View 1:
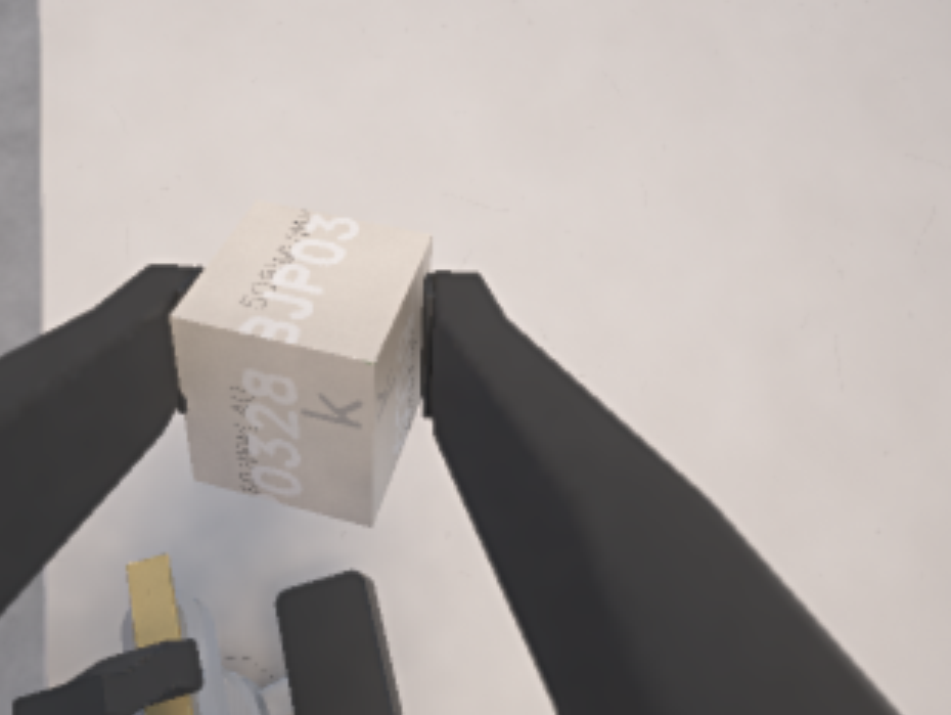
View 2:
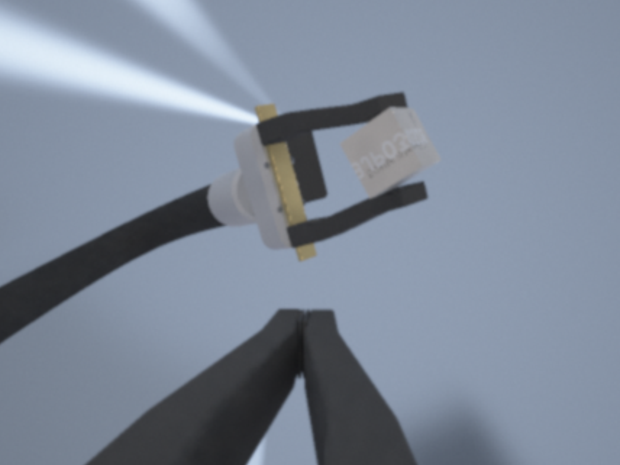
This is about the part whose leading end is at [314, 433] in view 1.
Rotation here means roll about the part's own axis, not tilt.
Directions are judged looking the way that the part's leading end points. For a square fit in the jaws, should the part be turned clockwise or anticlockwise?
anticlockwise
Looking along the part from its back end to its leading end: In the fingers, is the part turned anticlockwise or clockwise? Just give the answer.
clockwise
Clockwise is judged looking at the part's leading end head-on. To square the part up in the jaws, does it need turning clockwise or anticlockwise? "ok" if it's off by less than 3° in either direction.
clockwise
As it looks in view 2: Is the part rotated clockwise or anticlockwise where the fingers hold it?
anticlockwise
